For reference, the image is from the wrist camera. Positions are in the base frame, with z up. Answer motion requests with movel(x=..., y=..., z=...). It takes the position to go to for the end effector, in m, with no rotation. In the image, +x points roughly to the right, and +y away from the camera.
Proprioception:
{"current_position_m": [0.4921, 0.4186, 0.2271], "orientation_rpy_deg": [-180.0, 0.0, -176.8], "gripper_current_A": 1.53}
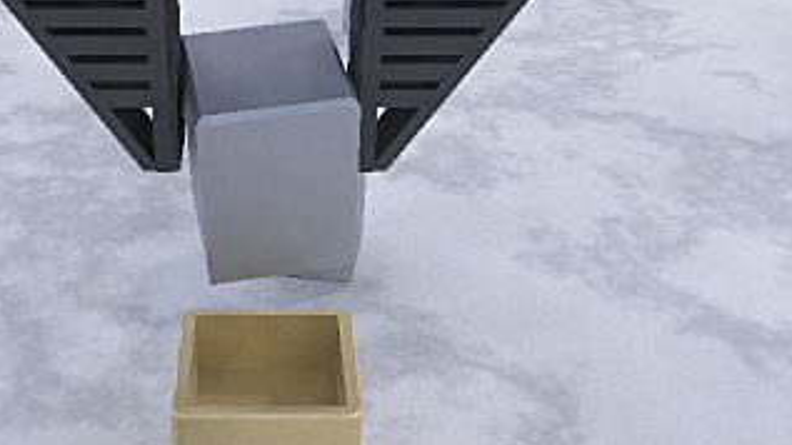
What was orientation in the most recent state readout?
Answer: [-180.0, 0.0, -176.8]
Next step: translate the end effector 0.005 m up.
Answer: movel(x=0.4921, y=0.4186, z=0.2321)
